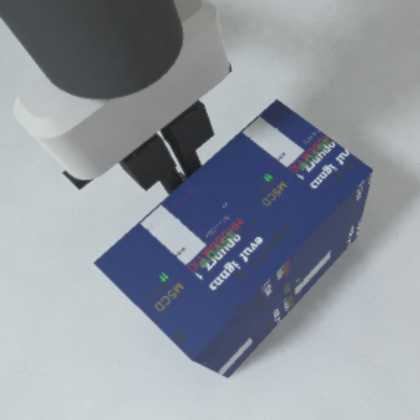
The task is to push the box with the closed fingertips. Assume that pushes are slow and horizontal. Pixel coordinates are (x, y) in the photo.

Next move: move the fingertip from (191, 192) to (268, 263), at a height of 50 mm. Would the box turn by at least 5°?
No
